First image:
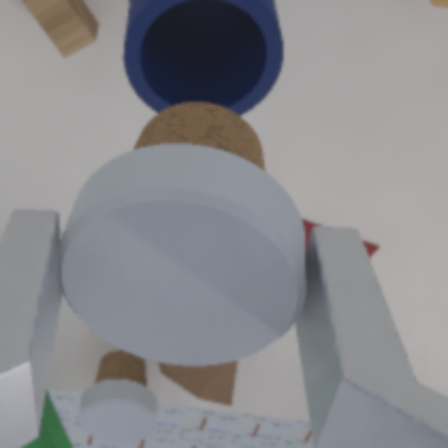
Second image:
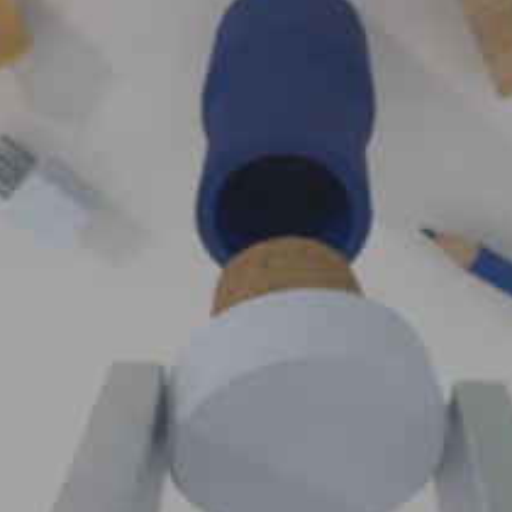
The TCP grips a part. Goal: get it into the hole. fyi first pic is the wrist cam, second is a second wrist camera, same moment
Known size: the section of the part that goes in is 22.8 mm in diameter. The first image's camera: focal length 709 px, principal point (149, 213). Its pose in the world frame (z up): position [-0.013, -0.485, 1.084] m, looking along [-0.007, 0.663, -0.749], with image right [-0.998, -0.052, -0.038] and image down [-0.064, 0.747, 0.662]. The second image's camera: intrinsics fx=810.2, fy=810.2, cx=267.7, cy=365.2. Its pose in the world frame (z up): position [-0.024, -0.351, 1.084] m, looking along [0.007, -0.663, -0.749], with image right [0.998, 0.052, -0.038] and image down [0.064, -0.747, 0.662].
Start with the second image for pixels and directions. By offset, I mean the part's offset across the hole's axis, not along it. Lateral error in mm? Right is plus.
0.9 mm
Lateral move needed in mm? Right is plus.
-0.9 mm
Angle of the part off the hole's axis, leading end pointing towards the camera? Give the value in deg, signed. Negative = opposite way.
0.4
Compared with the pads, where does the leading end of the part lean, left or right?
left
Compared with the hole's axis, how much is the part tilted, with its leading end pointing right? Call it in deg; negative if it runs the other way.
-6.4
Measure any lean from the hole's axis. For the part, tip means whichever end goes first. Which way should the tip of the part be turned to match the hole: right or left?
Right
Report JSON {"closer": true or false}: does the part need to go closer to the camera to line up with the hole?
{"closer": false}
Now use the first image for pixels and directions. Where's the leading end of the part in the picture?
(199, 156)
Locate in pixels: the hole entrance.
(203, 58)
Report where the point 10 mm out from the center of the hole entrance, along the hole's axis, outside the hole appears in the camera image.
(204, 87)
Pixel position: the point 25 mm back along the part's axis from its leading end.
(180, 269)
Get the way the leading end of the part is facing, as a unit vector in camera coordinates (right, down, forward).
[0.15, -0.65, 0.75]
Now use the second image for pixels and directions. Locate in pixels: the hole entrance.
(283, 218)
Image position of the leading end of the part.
(285, 299)
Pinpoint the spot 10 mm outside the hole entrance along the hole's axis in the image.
(281, 252)
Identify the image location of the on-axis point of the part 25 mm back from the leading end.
(305, 431)
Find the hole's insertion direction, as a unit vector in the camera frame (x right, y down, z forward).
[0.04, -0.66, 0.75]
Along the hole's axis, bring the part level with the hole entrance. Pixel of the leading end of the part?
(289, 203)
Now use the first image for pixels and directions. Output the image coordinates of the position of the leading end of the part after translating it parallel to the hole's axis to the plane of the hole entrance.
(197, 72)
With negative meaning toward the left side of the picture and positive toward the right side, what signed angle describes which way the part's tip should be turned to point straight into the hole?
-6.4°
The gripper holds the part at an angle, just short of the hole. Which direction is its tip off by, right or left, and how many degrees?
Right, 6.4 degrees
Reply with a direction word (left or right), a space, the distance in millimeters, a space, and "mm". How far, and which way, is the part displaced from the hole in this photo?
left 1.2 mm
